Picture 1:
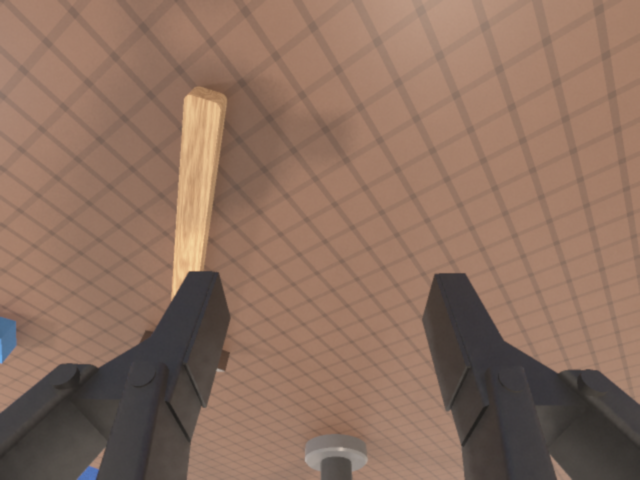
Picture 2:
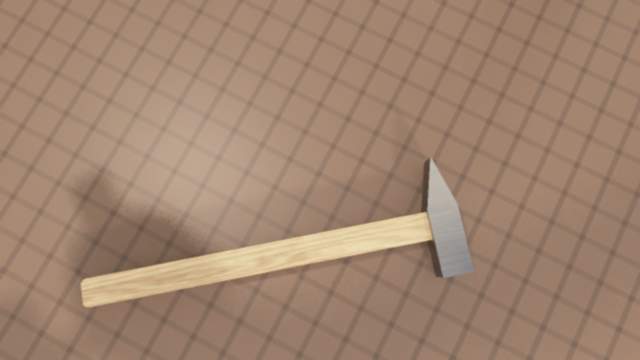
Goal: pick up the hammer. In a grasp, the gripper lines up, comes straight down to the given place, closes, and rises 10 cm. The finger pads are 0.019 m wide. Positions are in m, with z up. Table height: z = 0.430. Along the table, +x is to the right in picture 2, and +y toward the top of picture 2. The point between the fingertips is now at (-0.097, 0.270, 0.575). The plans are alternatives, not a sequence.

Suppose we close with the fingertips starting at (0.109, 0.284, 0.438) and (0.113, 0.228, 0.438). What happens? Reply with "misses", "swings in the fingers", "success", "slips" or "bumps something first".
success

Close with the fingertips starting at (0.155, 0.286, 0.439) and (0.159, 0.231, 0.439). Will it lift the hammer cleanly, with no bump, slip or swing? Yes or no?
Yes

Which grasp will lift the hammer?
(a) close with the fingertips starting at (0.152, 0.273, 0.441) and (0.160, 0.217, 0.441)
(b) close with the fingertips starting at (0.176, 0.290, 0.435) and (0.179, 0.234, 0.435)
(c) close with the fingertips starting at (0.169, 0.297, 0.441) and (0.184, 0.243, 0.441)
(a)

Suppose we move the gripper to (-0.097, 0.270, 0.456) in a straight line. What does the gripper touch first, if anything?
Nothing

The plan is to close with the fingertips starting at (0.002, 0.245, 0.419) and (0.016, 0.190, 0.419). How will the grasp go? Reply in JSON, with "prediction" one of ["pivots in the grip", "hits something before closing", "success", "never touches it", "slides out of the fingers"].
{"prediction": "hits something before closing"}
